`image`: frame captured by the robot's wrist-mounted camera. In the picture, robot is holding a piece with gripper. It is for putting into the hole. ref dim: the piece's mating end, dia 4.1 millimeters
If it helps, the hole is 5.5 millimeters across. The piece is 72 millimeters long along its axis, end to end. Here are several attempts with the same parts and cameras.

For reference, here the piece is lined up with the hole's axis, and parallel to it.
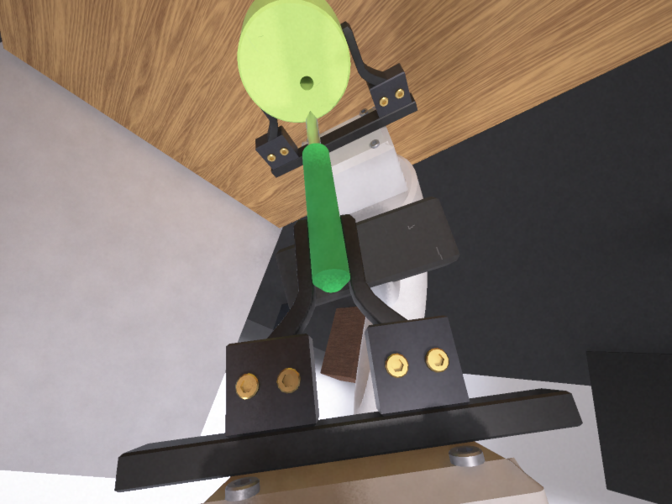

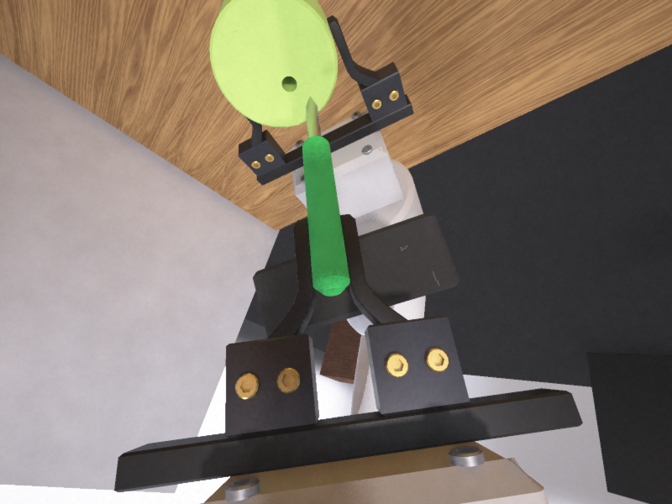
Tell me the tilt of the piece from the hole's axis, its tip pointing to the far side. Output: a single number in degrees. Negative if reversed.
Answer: -5.7
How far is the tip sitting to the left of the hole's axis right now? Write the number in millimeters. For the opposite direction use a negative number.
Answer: -6.9
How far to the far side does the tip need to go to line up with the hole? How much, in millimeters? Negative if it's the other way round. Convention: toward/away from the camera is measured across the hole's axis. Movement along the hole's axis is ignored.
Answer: 0.0
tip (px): [310, 97]
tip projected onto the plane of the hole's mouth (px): [308, 83]
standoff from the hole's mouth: 10.4 mm

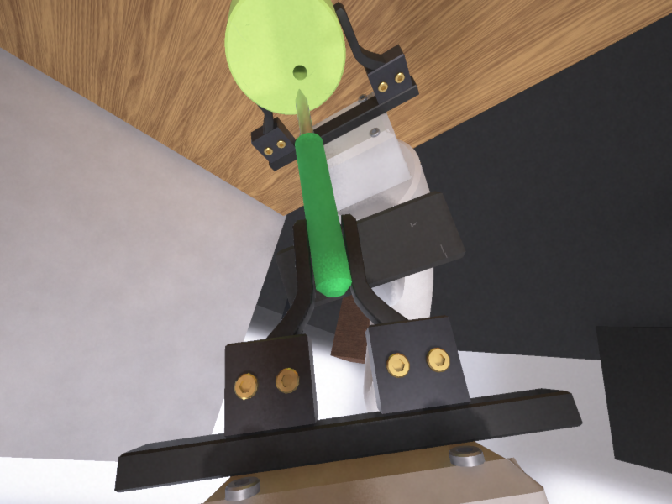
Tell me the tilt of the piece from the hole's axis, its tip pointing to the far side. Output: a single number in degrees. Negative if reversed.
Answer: -6.2
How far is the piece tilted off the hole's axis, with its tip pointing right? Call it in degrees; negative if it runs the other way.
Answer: -1.9
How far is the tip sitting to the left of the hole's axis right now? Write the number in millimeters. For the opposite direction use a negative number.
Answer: +1.1
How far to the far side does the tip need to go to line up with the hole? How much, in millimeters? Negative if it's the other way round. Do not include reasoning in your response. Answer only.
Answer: +3.8
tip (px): [299, 89]
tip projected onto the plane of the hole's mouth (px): [295, 62]
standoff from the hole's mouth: 19.3 mm

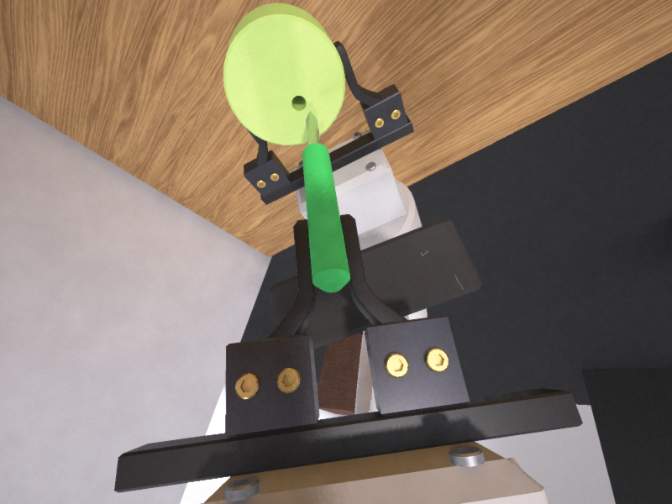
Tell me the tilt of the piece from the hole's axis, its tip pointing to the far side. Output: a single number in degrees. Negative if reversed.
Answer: -4.5
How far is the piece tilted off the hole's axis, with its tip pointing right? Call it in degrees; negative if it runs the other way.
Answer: +3.7
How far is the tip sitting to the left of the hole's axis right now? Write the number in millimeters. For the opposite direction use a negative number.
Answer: -3.3
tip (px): [310, 111]
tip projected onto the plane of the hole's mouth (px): [308, 102]
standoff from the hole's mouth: 8.2 mm

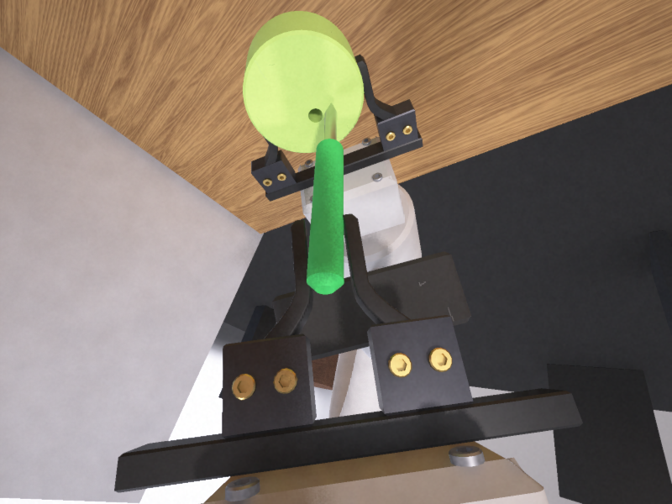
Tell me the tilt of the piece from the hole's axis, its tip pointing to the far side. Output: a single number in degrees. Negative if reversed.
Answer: -1.9
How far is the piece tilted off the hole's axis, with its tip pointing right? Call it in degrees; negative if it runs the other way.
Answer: +7.6
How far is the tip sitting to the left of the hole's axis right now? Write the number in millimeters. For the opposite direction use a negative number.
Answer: -6.4
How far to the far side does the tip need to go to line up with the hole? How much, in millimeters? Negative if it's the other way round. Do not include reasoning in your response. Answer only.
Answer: +5.7
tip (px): [331, 103]
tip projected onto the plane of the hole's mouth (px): [330, 97]
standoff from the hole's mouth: 4.7 mm

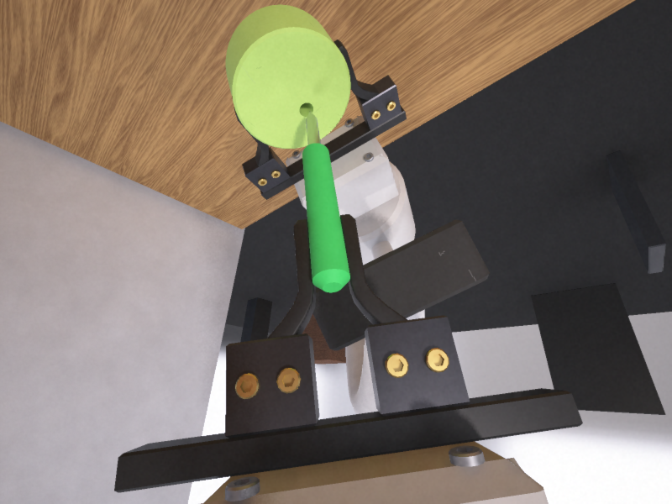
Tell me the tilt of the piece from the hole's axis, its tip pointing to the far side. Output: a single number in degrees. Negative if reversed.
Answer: +7.4
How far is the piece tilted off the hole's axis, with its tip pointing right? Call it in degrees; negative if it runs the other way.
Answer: +9.5
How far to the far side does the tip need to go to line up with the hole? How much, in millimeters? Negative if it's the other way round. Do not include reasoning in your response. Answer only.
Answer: +3.1
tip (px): [310, 111]
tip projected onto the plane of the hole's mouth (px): [305, 101]
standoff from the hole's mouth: 6.8 mm

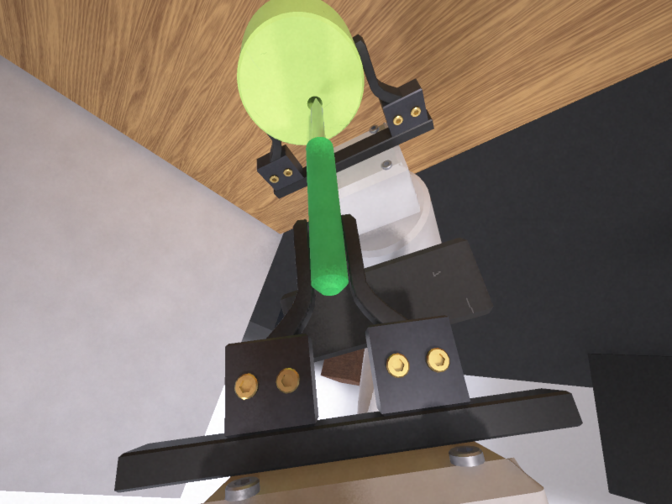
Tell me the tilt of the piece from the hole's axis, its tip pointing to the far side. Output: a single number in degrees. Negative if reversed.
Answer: -4.7
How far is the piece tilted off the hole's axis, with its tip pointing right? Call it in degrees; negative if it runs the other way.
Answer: +2.5
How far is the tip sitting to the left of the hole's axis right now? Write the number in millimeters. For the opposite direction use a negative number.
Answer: -0.6
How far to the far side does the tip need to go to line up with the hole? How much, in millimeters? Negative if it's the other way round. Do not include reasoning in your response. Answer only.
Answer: +2.9
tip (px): [315, 99]
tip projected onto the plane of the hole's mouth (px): [315, 95]
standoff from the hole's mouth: 2.8 mm

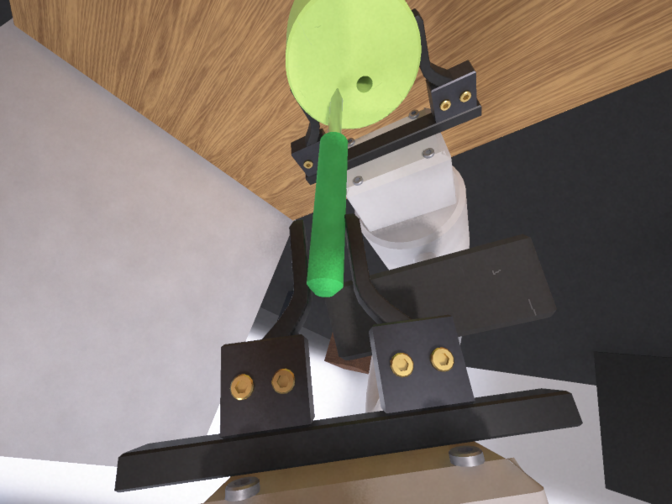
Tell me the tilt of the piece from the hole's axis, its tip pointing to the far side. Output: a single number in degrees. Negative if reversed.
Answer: -4.6
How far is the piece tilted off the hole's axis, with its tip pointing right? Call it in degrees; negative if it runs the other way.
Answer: +7.9
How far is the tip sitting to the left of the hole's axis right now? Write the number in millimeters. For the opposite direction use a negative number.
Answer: +9.1
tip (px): [337, 88]
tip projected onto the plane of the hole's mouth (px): [337, 88]
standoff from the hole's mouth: 0.5 mm
